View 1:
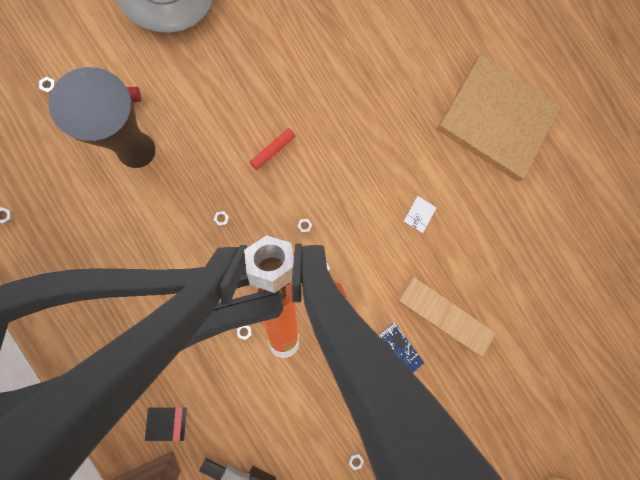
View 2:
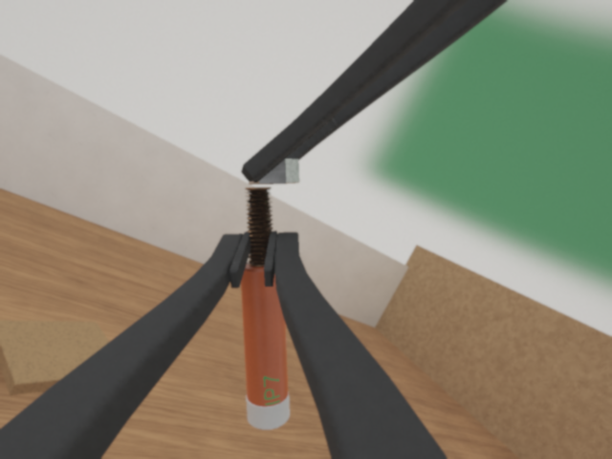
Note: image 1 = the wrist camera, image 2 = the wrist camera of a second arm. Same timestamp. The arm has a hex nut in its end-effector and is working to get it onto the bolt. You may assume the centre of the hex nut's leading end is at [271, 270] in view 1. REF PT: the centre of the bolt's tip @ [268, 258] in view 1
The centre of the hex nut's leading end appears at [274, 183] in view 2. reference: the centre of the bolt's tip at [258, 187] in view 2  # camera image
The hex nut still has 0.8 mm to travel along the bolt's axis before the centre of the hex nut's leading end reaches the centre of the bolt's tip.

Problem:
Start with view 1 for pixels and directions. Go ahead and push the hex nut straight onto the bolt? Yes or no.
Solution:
No. Move the hex nut 4.6 mm to the far side. Then slide it straight on.
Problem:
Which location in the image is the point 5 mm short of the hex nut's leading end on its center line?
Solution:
[269, 261]
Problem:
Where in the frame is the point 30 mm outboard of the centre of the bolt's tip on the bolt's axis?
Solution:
[256, 188]
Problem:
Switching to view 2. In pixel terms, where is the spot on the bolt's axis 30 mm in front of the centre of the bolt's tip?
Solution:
[253, 79]
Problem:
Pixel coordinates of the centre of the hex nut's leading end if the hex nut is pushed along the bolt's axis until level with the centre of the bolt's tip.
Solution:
[274, 186]
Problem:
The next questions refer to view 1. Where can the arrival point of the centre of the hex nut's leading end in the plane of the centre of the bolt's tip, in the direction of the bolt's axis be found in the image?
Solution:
[271, 271]
